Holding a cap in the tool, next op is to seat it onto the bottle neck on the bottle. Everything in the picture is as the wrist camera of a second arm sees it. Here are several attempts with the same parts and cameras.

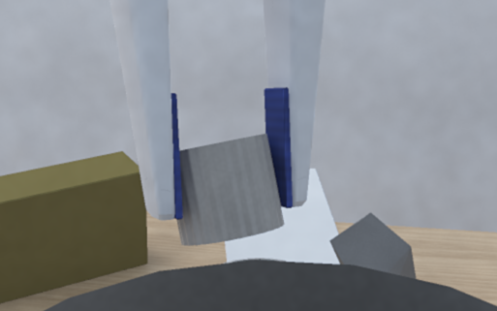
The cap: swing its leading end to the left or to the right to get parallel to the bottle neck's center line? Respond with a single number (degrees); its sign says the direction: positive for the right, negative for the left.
-8.8
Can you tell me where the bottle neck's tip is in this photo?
(255, 265)
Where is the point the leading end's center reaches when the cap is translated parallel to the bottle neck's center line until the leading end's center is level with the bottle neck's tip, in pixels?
(234, 271)
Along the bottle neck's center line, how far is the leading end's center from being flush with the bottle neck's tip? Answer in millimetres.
7.2 mm

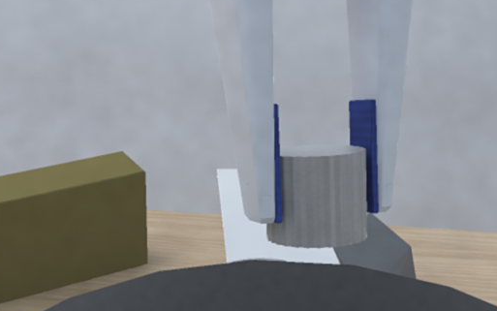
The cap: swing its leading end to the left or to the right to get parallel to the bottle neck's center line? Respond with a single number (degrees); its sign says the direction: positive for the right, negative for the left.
0.2
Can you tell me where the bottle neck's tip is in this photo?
(255, 265)
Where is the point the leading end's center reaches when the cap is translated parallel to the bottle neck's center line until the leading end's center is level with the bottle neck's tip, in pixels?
(317, 258)
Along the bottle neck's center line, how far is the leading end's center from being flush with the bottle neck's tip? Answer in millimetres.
4.3 mm

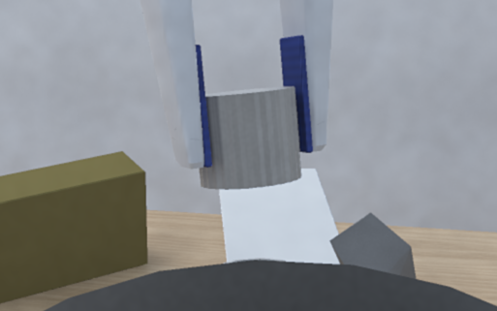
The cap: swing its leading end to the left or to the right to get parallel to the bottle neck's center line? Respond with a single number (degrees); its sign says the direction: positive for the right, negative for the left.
-2.8
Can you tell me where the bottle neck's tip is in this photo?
(255, 265)
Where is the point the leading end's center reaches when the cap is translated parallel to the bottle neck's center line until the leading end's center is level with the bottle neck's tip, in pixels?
(254, 263)
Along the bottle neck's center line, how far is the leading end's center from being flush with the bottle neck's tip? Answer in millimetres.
16.3 mm
